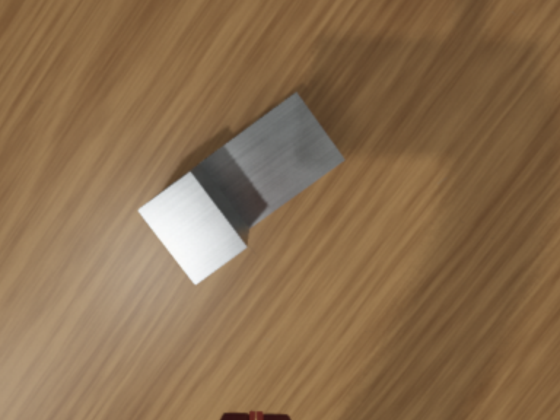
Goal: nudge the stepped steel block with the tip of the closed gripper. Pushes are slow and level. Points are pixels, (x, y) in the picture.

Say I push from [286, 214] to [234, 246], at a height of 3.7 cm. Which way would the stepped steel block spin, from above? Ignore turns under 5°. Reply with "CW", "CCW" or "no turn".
CW

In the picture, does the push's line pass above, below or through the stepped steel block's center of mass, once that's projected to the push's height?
Below it

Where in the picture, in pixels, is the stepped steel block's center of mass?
[228, 194]
